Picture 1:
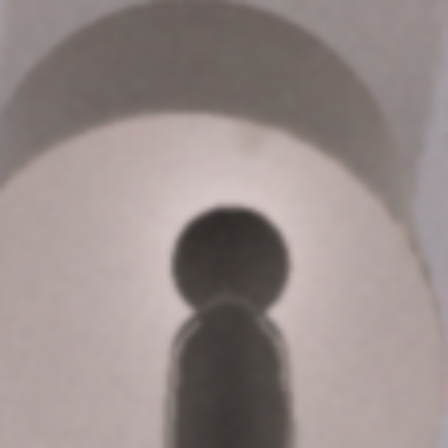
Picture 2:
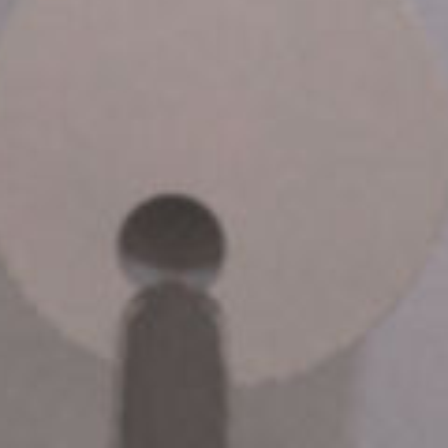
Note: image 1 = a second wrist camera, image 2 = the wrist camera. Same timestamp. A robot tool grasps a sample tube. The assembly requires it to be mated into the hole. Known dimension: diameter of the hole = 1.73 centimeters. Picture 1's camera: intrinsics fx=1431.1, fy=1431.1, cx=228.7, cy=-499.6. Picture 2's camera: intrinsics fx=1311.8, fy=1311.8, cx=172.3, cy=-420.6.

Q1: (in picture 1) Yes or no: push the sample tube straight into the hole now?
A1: Yes. It's lined up and straight, so slide it straight in.
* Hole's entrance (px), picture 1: [230, 264]
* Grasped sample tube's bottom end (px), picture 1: [229, 302]
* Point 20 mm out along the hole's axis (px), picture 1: [231, 346]
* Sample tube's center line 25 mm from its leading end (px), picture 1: [229, 418]
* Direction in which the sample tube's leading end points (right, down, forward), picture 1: [0.00, 0.00, 1.00]
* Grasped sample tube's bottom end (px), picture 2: [172, 281]
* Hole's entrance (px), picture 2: [171, 248]
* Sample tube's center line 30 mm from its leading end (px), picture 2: [172, 409]
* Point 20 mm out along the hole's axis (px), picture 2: [171, 320]
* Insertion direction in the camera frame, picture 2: [0.00, 0.00, 1.00]
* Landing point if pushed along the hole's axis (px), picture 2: [172, 248]
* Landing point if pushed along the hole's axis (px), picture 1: [229, 264]
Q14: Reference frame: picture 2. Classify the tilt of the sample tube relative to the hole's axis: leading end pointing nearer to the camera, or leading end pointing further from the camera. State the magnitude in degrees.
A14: 0 degrees
